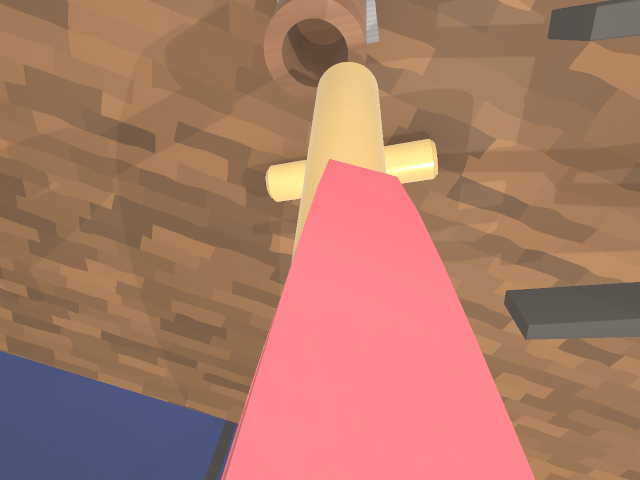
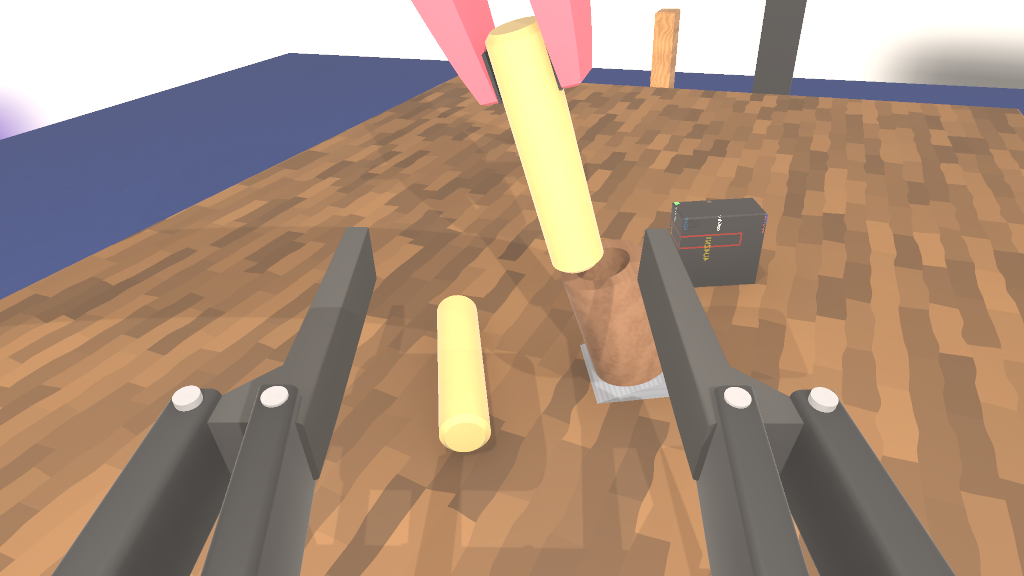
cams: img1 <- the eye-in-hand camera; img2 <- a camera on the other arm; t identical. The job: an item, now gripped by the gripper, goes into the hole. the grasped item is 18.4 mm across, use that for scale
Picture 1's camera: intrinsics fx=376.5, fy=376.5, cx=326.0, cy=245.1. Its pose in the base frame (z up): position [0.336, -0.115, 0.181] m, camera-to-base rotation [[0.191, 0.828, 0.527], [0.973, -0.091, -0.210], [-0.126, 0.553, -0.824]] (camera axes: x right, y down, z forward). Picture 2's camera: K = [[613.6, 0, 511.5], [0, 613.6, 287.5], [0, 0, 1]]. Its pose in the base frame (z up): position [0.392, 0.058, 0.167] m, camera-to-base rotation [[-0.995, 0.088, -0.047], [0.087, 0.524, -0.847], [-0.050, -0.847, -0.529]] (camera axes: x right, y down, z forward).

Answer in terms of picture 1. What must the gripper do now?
Tilt the item's rear end 3° farther from the camera, pivoting on its tip. Shift the item 11.4 mm left and 4.6 mm closer to the camera. Then push it straight in.
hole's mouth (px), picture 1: [314, 55]
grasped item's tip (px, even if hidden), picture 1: [347, 90]
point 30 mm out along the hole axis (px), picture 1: [304, 105]
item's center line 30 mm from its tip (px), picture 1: [346, 144]
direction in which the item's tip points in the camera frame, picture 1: [0.05, -0.73, 0.68]
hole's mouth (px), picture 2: [602, 263]
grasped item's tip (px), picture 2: [578, 261]
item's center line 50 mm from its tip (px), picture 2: [542, 129]
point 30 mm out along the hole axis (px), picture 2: [580, 193]
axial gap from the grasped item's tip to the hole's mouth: 10.0 mm
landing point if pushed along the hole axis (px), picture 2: [586, 283]
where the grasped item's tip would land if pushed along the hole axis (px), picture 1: [348, 74]
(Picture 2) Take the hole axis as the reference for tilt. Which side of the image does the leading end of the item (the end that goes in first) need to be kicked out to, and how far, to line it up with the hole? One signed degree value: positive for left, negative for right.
-3°
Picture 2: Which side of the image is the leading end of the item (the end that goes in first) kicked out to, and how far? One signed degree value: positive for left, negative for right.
3°
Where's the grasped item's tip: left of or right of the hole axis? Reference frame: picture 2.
left
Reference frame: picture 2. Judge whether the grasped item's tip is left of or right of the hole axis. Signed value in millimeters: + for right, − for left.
-7.7
